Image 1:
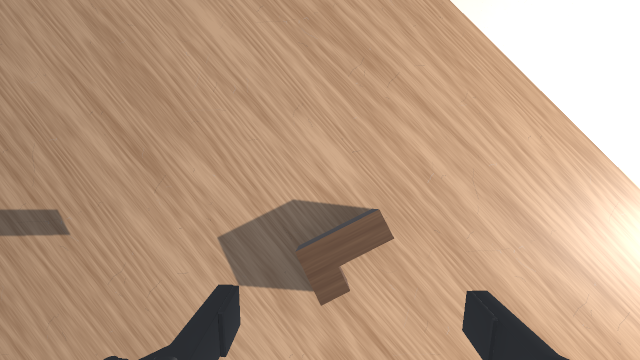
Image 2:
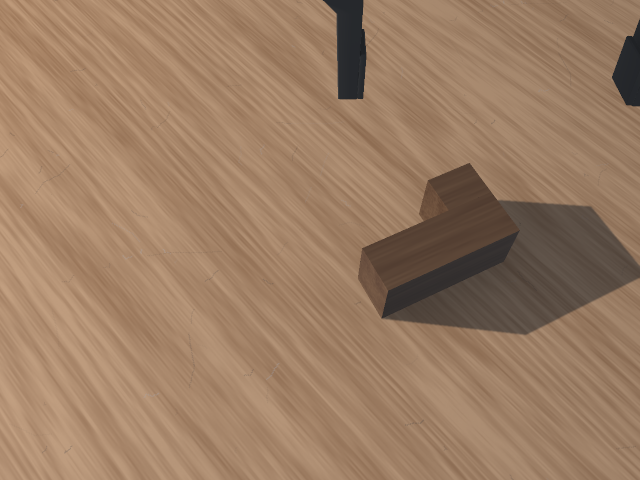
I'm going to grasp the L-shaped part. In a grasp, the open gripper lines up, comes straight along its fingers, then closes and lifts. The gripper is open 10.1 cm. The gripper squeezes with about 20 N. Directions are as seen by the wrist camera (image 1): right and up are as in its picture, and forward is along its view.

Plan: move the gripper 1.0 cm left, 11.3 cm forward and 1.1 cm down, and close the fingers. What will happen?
It's held firmly, and lifts cleanly.
